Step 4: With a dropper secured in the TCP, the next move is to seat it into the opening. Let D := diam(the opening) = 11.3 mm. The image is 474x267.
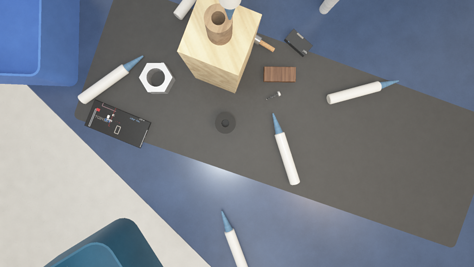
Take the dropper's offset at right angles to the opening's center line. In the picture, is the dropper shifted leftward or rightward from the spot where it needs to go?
It's shifted rightward.
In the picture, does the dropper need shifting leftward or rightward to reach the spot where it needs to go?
It needs shifting leftward.
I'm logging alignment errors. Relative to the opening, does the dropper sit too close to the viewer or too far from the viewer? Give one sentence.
It sits too close to the viewer.
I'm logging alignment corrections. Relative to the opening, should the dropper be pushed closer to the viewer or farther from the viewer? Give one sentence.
It should be pushed farther from the viewer.
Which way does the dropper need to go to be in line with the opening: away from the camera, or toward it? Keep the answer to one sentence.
It needs to go away from the camera.
